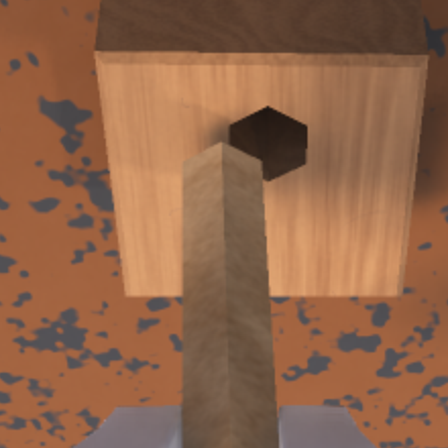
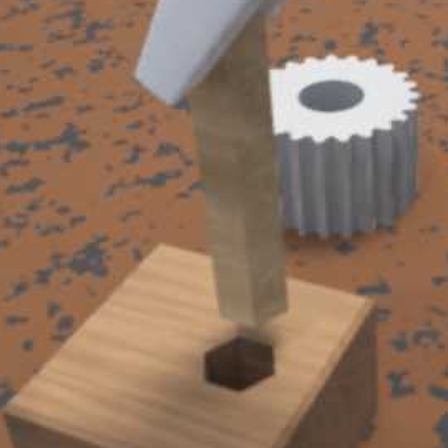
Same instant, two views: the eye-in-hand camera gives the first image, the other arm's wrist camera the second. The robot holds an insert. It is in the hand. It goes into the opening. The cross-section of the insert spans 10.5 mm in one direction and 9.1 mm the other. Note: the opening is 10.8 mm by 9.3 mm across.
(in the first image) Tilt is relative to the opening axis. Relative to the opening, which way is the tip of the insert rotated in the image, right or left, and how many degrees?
Left, 2 degrees
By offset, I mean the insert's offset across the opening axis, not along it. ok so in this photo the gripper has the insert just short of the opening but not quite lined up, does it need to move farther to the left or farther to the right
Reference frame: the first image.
farther to the right
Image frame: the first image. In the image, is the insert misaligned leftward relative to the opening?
Yes
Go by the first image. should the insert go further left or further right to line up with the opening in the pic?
further right
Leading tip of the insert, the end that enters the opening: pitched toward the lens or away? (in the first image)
Away
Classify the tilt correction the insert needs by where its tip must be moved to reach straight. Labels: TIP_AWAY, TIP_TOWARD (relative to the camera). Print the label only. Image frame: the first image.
TIP_TOWARD
